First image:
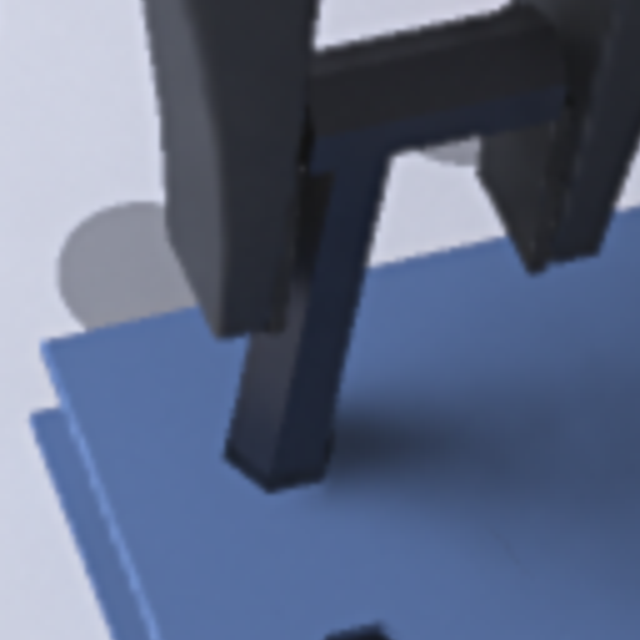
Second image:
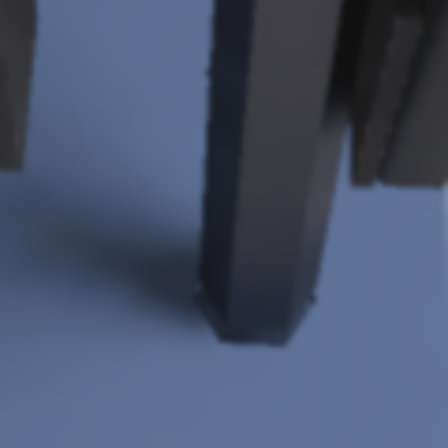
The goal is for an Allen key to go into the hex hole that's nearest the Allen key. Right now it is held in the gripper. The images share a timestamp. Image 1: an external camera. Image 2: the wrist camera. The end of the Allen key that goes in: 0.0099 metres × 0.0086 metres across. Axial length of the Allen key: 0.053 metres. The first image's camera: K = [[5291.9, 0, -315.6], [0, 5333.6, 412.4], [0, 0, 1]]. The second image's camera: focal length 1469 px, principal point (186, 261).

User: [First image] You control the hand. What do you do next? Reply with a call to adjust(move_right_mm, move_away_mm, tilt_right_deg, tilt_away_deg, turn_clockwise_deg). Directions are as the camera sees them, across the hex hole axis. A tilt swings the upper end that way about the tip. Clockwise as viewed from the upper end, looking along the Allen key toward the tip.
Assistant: adjust(0.2, 0.0, 0, 0, 0)

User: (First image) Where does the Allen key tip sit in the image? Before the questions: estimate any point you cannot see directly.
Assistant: (278, 434)

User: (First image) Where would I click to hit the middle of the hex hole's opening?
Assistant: (278, 445)

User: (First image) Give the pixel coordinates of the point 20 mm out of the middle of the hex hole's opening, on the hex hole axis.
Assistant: (305, 316)

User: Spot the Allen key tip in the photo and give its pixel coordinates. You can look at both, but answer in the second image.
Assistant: (257, 287)

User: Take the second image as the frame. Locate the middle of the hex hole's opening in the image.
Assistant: (253, 296)

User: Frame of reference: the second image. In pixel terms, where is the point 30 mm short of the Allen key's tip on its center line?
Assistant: (284, 57)

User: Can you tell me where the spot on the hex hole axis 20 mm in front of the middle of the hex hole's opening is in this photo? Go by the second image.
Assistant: (271, 159)

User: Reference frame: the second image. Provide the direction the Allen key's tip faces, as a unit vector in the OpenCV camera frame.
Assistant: [-0.02, 0.52, 0.85]

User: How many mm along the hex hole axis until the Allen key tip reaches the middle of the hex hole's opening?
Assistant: 1.7 mm

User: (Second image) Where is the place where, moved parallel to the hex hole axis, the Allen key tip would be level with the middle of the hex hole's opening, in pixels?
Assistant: (255, 297)

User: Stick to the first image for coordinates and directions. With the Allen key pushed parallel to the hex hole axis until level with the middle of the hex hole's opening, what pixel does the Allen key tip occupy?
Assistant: (276, 444)
